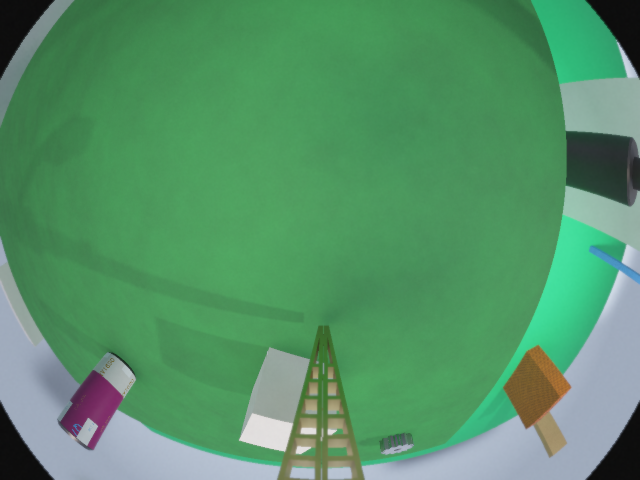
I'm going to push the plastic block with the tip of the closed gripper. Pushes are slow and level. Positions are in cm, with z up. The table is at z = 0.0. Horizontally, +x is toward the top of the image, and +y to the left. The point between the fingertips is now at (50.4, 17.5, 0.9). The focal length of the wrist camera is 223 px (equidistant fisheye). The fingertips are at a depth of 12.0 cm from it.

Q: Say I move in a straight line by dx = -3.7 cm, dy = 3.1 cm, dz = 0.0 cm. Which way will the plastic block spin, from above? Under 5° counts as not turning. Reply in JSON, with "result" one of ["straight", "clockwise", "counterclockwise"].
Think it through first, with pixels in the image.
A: The push goes from (323, 330) to (278, 366).
In the image, it goes mostly left.
The center of mass is at (285, 407). Projected to the push's height, it's at (288, 388).
The push's line passes above the center of mass.
Pushing left, above the center of mass, turns it counterclockwise.
Answer: {"result": "counterclockwise"}

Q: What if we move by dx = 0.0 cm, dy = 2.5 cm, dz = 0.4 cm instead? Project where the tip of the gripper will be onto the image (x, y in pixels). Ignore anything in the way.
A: (279, 333)

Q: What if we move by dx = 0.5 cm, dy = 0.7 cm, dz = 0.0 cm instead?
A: (310, 324)
